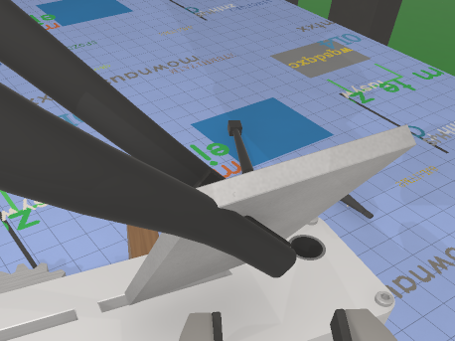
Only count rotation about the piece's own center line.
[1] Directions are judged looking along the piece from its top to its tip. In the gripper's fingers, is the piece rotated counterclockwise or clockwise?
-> Counterclockwise

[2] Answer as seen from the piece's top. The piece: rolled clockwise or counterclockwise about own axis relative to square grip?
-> Counterclockwise

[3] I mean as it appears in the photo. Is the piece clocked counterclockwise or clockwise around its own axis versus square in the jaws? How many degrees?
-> Counterclockwise, 4°
